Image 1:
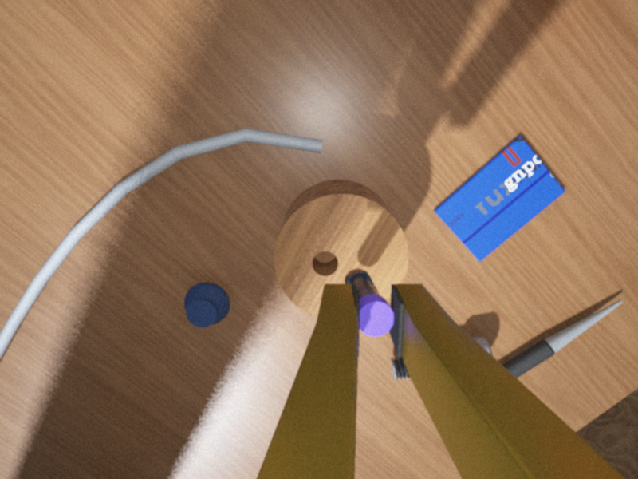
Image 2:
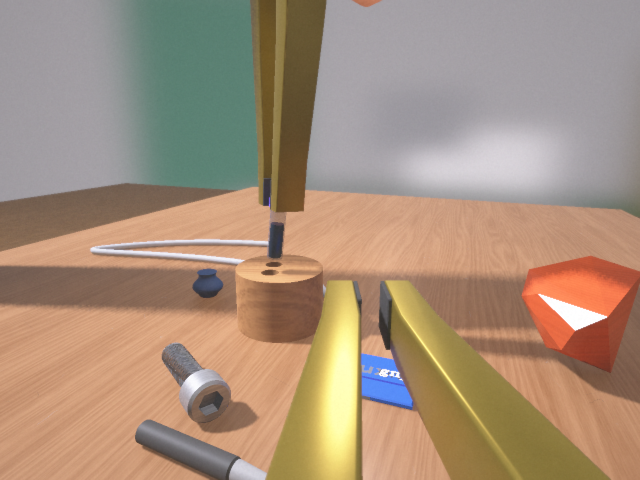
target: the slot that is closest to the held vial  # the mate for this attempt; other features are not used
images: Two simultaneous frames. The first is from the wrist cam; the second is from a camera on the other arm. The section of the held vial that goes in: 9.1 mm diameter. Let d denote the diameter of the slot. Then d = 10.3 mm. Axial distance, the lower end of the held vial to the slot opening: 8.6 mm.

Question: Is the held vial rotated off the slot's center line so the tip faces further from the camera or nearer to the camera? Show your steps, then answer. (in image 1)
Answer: Tip at (359, 281)
30 mm back along its center line: (372, 310)
If it were straight, that would be at (367, 318)
The difference has a component of 6.2 px nearer to the camera
At about 2.94 px/mm, that's 6.2 / 2.94 = 2.1 mm
Its rear end leans asin(2.1 / 30) = 4° that way, so its tip points further from the camera
Answer: further

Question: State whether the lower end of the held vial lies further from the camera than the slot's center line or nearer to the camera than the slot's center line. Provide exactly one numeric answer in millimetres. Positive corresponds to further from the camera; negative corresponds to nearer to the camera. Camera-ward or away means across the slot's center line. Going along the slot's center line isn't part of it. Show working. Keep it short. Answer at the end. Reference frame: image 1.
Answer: Image 1: tip at (359, 281), slot at (357, 280)
Image 2: tip at (274, 257), slot at (269, 272)
Let g be the gap along the axis, d the offset away from image 1's camera, and s the offset to the right in image 1
s ≈ 0.6 mm
In image 1 it looks 0.5 mm out along the axis: 0.38 g + 0.92 d = 0.5
In image 2 it looks 8.4 mm out along the axis: 0.94 g - 0.18 d - 0.28 s = 8.4
Solving: g = 8.5 mm, d = -3.0 mm
Answer: -3.0

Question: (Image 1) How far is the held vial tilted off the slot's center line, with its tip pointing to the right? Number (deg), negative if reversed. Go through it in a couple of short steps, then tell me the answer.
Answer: Tip at (359, 281)
30 mm back along its center line: (372, 310)
If it were straight, that would be at (367, 318)
The difference has a component of 6.1 px to the right
At about 3.25 px/mm, that's 6.1 / 3.25 = 1.9 mm
Its rear end leans asin(1.9 / 30) = 4° that way, so its tip points to the left
Answer: -4
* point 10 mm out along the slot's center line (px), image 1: (359, 290)
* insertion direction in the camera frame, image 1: [0.00, -0.29, 0.96]
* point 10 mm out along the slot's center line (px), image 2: (269, 256)
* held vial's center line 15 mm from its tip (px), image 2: (276, 232)
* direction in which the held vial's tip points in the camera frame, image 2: [-0.11, 0.96, 0.26]
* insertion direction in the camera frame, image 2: [-0.01, 0.97, 0.26]
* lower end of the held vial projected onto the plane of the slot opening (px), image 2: (274, 271)
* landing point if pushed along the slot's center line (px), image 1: (357, 273)

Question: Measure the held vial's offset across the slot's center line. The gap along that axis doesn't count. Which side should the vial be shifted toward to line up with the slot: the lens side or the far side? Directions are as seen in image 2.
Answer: the lens side

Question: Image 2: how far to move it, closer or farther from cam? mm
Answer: closer, 1.1 mm
